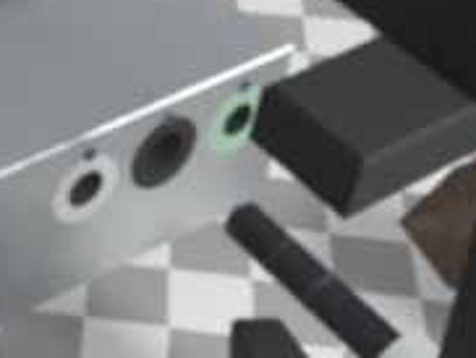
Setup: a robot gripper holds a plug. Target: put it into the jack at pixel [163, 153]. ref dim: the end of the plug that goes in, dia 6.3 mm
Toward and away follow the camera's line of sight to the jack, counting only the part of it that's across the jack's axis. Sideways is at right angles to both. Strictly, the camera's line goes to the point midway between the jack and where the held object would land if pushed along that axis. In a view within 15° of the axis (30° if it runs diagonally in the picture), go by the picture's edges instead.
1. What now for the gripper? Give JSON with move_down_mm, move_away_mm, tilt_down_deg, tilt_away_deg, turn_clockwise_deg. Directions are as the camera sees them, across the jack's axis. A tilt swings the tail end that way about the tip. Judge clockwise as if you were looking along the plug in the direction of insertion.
{"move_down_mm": -0.3, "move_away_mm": -14.0, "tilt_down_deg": -3, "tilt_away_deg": -4, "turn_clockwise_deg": 0}
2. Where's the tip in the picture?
(236, 214)
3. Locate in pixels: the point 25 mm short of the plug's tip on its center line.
(365, 333)
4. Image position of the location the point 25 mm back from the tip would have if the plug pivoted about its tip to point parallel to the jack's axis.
(369, 322)
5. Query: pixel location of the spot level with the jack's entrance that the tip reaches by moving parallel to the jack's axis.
(202, 187)
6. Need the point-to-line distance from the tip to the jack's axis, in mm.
14 mm
